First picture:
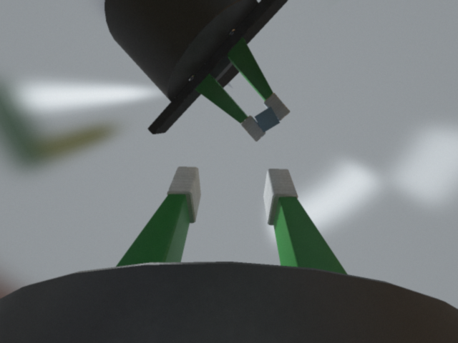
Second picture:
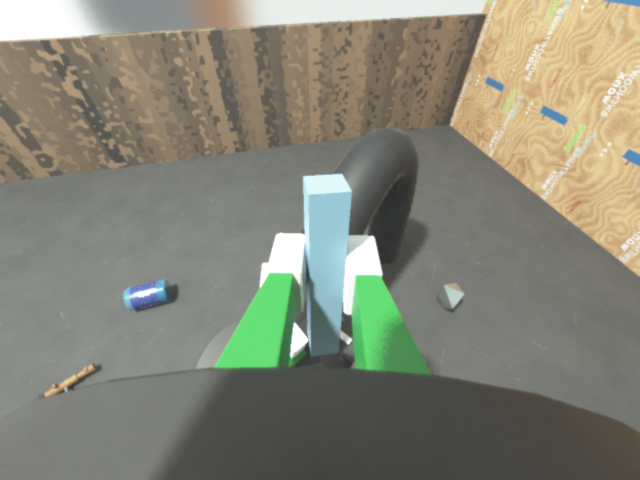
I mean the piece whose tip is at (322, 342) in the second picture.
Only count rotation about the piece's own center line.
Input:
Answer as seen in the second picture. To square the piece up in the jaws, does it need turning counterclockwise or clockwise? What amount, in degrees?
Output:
clockwise, 11°
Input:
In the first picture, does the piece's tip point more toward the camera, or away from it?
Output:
toward
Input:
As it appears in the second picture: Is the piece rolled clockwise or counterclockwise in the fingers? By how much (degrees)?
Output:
counterclockwise, 11°
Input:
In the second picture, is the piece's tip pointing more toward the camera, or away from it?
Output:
away
